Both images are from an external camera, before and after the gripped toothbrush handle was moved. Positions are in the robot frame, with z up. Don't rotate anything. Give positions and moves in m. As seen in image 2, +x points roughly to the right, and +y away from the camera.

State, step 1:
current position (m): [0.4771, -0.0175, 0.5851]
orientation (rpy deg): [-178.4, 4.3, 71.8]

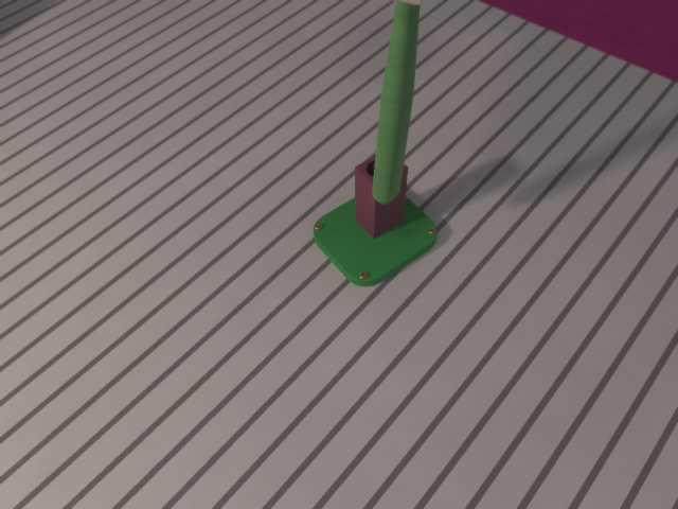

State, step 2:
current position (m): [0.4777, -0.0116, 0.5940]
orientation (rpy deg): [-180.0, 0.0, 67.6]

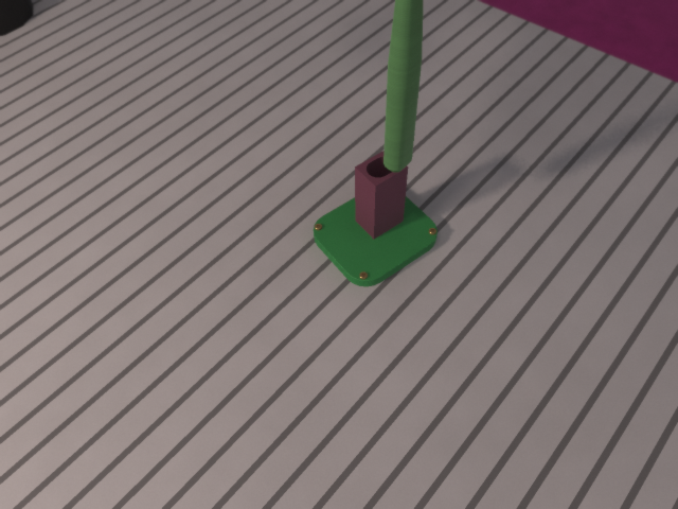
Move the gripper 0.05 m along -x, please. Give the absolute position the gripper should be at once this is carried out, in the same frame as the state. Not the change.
[0.4277, -0.0116, 0.5940]
